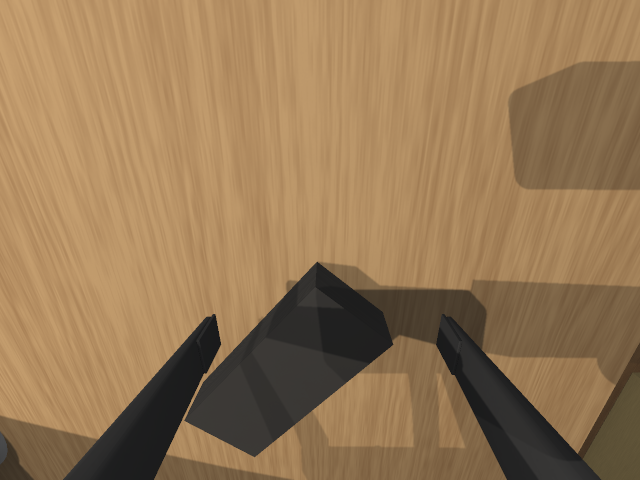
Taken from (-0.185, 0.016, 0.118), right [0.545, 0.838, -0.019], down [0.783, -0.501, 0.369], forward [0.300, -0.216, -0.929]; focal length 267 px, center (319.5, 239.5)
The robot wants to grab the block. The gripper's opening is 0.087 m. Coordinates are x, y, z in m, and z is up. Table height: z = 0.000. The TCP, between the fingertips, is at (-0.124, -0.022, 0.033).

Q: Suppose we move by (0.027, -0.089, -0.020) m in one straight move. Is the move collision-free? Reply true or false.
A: false
